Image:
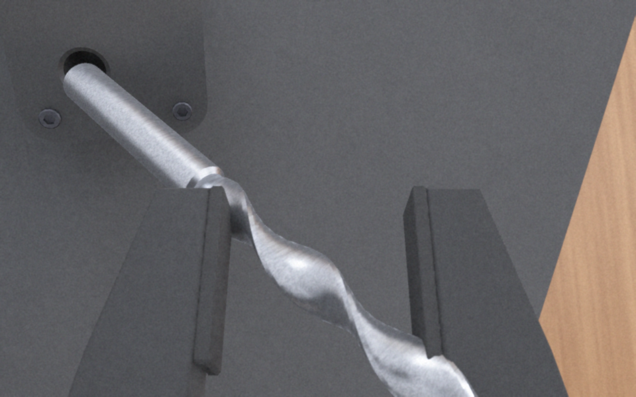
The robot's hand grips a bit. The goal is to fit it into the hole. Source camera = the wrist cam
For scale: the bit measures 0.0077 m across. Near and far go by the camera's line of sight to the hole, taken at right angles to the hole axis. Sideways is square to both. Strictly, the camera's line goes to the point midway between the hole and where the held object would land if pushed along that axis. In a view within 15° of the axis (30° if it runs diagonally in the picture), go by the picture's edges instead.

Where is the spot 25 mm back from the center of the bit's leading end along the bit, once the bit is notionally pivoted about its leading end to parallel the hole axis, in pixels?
(63, 127)
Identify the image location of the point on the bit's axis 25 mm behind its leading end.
(155, 145)
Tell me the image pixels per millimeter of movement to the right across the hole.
5.6
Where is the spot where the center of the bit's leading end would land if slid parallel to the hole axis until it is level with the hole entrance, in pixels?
(85, 71)
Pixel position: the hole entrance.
(84, 71)
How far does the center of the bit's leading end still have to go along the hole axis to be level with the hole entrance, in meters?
0.0064 m
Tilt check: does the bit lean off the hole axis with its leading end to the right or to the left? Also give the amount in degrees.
34° left
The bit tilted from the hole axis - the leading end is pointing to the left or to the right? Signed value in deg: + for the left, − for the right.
+34
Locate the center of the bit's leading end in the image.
(81, 80)
